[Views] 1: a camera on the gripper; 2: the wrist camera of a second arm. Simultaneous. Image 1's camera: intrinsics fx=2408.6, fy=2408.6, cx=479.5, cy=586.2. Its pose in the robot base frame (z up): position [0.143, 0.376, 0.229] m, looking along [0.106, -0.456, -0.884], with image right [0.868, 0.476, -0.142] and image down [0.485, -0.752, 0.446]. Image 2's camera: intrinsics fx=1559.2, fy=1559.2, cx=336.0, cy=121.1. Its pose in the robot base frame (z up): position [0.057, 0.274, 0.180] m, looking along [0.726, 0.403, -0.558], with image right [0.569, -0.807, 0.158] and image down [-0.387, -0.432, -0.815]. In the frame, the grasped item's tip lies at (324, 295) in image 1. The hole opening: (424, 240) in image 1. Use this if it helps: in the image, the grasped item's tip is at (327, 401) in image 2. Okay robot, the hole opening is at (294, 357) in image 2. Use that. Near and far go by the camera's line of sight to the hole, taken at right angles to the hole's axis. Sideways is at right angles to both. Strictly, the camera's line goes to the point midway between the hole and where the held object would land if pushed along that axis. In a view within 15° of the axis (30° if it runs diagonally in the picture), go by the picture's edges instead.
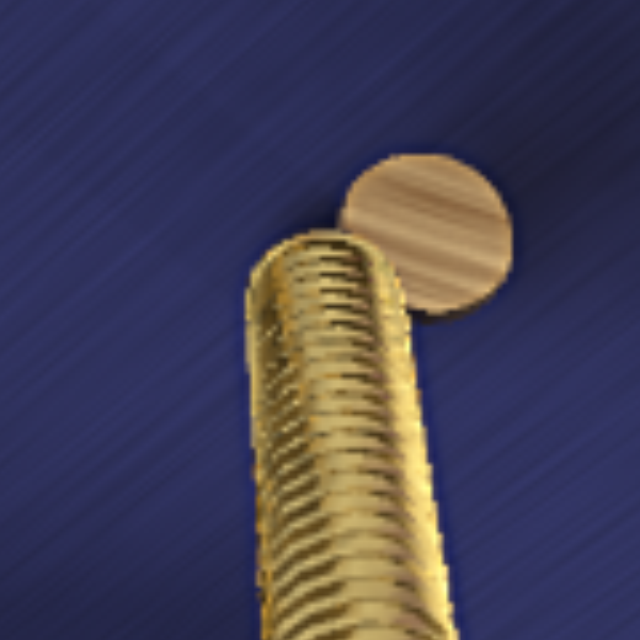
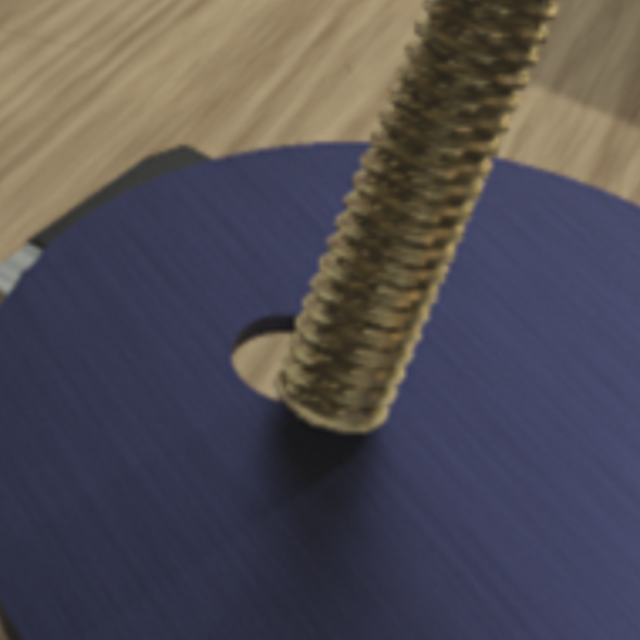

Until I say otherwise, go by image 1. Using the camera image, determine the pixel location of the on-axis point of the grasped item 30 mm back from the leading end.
(351, 576)

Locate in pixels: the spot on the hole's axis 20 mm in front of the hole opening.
(364, 356)

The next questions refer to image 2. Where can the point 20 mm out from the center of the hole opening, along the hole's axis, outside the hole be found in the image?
(330, 174)

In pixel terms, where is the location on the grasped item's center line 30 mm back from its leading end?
(459, 81)

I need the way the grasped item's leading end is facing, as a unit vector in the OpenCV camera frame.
[-0.34, 0.88, 0.34]

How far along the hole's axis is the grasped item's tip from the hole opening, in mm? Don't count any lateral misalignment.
1 mm

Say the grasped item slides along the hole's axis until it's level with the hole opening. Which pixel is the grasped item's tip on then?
(325, 414)

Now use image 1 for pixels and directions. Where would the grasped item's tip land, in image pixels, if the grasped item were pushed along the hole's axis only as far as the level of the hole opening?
(329, 287)

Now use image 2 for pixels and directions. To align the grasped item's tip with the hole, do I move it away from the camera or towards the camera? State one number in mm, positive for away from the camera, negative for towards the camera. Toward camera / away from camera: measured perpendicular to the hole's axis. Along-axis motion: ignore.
6

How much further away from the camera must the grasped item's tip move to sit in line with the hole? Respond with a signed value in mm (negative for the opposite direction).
6

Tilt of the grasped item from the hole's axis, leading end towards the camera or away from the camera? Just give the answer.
Towards

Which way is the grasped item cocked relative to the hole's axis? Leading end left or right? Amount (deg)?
Left, 9°

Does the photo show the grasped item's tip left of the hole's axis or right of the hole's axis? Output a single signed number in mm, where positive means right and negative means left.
4

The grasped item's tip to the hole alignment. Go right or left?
Left

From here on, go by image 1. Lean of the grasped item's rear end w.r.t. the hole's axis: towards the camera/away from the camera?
Away
